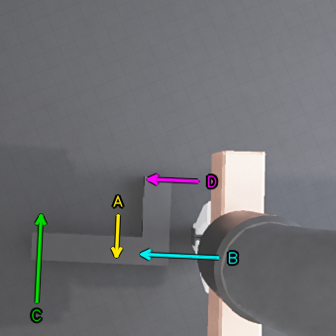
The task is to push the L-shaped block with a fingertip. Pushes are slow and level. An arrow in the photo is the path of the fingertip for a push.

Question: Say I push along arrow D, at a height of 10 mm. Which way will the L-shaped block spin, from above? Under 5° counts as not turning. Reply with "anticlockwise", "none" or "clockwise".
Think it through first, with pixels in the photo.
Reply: The push goes from (197, 181) to (148, 179).
In the photo, it goes mostly left.
The center of mass is at (117, 235).
The push's line passes above the center of mass.
Pushing left, above the center of mass, turns it counterclockwise.
Answer: anticlockwise
